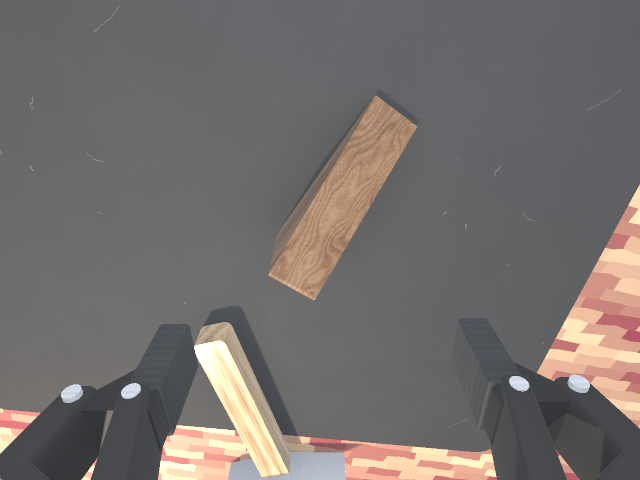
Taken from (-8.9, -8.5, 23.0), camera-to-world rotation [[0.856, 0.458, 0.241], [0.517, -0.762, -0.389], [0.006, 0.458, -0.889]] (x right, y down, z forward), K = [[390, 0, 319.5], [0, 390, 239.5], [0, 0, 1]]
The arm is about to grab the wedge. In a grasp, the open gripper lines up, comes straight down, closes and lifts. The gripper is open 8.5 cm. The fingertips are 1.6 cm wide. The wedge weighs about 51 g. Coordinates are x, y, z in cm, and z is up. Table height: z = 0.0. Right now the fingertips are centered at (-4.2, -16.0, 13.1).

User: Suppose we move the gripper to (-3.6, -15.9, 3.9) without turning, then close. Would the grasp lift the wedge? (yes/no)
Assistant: no

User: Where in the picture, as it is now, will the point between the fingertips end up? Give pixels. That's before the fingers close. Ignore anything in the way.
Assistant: (332, 227)
